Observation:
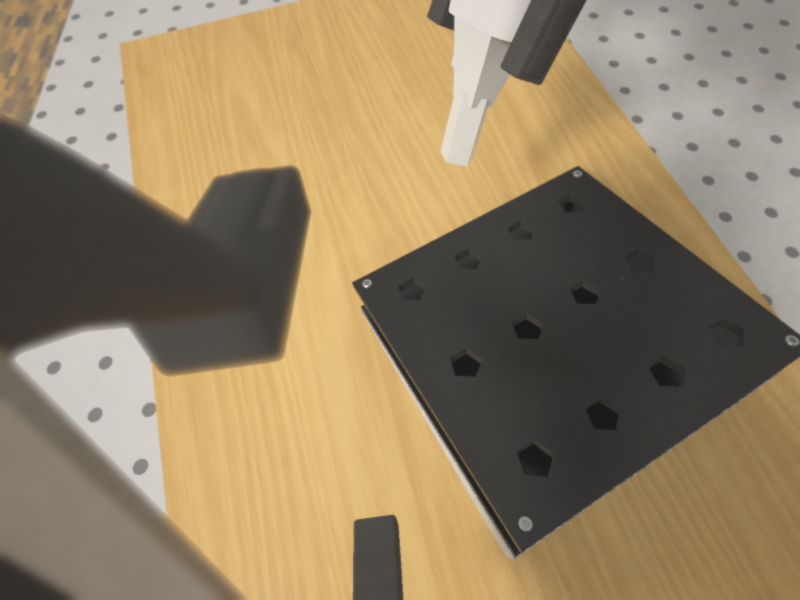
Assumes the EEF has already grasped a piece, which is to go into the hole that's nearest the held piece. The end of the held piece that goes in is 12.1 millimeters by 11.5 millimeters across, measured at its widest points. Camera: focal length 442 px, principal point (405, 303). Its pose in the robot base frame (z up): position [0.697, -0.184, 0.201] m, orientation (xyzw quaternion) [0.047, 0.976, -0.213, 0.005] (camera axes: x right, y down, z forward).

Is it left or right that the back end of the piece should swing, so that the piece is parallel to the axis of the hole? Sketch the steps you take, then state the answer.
Leading end at (456, 158)
30 mm back along its center line: (481, 69)
If it were straight, that would be at (454, 77)
The difference has a component of 27.3 px right
At about 3.28 px/mm, that's 27.3 / 3.28 = 8.3 mm
Its back end leans asin(8.3 / 30) = 16° that way, so its leading end points left
Answer: left

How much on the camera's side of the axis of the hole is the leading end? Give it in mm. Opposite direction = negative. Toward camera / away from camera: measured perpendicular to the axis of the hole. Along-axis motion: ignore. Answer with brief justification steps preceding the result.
Leading end at (456, 158), hole at (468, 259)
Gap along the axis ≈ 50.8 mm
Pushed straight in, it lands at (459, 249)
Its miss has a component of 10.1 px farther from the camera
Scale that way ≈ 1.72 px/mm
Offset = 10.1 / 1.72 = 5.9 mm
Answer: -5.9

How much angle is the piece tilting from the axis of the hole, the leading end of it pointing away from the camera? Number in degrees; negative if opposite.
-13

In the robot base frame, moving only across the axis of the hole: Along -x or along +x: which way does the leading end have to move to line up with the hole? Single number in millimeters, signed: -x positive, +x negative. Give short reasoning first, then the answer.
Move right ≈ 4.0 mm, along [-0.99, 0.13, 0.10]
Move farther from the camera ≈ -5.9 mm, along [-0.14, -0.98, -0.15]
x: 4.0 × -0.99 + -5.9 × -0.14 = -3.1 mm
Answer: 3.1

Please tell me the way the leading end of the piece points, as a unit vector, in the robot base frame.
[0.23, 0.32, -0.92]

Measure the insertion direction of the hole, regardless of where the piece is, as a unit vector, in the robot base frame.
[-0.08, 0.16, -0.98]
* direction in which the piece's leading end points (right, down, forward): [-0.18, 0.69, 0.70]
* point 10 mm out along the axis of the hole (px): (468, 244)
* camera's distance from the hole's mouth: 20.1 cm
